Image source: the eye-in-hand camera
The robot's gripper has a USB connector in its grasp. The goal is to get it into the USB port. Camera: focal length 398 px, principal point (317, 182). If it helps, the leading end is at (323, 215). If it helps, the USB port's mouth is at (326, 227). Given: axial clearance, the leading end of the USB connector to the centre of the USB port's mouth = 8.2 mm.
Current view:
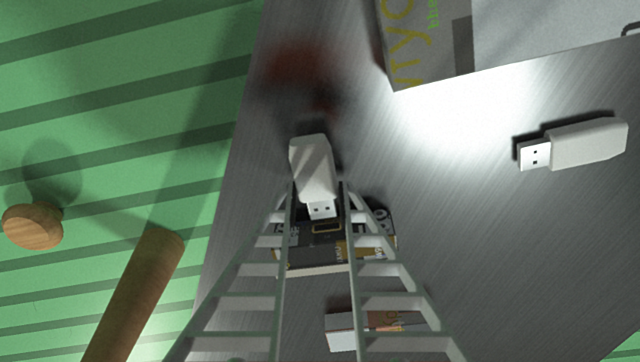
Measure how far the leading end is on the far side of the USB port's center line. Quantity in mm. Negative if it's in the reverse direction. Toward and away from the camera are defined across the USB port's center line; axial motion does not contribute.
-1

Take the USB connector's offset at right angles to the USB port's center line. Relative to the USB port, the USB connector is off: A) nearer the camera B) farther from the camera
A

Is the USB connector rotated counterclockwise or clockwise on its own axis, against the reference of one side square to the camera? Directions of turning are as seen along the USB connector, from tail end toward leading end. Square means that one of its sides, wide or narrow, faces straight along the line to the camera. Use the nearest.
clockwise

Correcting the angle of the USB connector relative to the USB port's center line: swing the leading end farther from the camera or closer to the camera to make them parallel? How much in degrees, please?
closer, 3°

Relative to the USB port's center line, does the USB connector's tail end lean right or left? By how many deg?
0°

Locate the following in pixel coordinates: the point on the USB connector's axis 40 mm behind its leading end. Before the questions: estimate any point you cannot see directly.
(307, 141)

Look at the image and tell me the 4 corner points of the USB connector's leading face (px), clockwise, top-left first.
(311, 214), (336, 210), (336, 216), (311, 220)

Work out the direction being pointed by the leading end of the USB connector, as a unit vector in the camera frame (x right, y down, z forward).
[0.17, 0.80, 0.57]

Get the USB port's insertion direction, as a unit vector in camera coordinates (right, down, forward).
[0.17, 0.83, 0.53]

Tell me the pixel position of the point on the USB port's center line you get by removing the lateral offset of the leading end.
(323, 213)

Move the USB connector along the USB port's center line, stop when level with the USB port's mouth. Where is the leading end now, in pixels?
(326, 228)

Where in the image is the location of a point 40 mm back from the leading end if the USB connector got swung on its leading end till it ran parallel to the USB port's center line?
(307, 139)
